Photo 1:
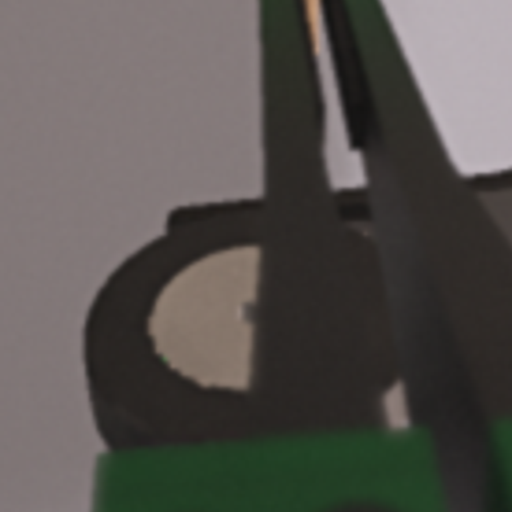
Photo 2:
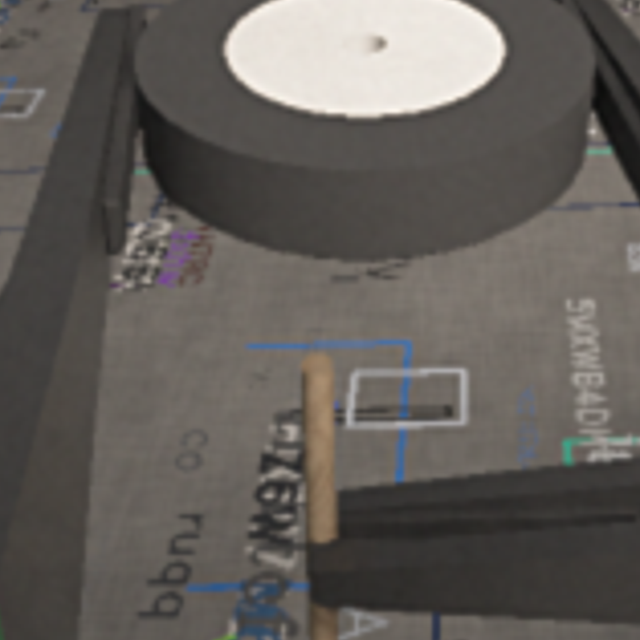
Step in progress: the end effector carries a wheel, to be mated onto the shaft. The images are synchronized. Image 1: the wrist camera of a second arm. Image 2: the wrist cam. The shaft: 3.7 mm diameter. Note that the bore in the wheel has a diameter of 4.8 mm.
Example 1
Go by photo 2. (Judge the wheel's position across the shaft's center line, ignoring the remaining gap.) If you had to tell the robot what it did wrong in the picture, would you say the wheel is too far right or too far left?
I'd say it's too far right.
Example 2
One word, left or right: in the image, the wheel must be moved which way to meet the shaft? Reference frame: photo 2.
left
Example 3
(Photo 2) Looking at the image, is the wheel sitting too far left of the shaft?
No
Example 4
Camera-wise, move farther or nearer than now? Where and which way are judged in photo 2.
Nearer
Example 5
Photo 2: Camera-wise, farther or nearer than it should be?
Farther
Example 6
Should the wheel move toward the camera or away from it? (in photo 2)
toward
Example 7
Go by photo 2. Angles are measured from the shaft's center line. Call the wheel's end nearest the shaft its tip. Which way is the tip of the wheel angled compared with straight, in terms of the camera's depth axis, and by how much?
Away from the camera, 2°
